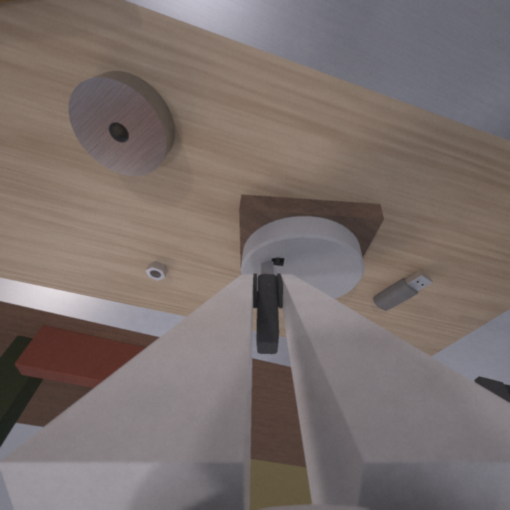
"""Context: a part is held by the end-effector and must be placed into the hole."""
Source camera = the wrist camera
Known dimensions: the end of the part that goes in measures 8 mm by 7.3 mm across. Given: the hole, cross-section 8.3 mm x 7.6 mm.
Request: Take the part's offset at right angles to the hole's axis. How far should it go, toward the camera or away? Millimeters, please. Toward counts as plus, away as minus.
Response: +2 mm
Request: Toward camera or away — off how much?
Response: 2 mm away from the camera.
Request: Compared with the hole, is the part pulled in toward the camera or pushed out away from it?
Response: Pushed out
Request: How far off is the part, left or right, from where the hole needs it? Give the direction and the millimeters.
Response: 6 mm left
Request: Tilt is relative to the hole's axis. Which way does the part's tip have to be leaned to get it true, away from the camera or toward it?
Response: Toward
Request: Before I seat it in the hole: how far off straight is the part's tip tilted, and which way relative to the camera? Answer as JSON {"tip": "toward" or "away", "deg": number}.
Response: {"tip": "away", "deg": 5}
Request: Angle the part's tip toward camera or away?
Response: toward
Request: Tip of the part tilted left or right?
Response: Left
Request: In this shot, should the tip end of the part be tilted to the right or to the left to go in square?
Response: It should be tilted to the right.
